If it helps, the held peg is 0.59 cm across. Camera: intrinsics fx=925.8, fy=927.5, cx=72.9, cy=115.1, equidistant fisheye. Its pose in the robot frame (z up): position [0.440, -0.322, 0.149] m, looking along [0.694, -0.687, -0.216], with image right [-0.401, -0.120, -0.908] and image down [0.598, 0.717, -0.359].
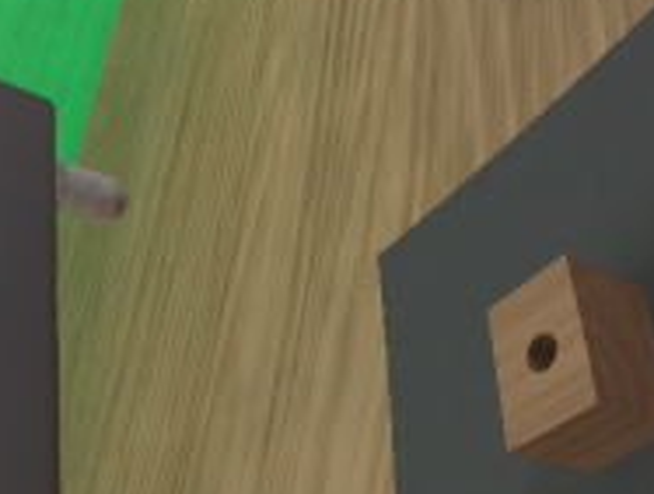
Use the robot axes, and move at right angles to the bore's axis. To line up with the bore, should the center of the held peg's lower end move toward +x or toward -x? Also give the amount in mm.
0.4 mm -x
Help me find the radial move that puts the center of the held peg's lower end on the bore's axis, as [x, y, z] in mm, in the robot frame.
[-0.4, -0.3, 0.0]
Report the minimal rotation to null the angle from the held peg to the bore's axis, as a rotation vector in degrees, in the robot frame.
[-1, -6, 0]
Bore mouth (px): (541, 352)
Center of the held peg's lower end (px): (126, 207)
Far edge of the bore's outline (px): (528, 348)
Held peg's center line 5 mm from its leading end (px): (88, 195)
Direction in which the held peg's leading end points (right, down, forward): [0.94, 0.31, 0.13]
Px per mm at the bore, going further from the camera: 4.2
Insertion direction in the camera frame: [0.91, 0.36, 0.22]
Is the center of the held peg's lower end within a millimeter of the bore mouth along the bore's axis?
No
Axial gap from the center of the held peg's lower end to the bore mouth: 74.1 mm
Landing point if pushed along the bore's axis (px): (540, 355)
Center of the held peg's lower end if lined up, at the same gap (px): (127, 203)
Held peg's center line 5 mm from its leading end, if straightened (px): (89, 193)
